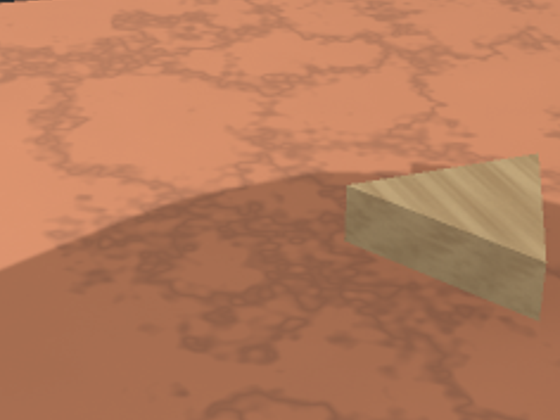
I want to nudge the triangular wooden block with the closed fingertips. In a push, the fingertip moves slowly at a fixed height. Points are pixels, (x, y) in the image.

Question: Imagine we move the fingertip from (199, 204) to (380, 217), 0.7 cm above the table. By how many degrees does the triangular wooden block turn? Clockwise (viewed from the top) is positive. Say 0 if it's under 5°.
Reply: 0
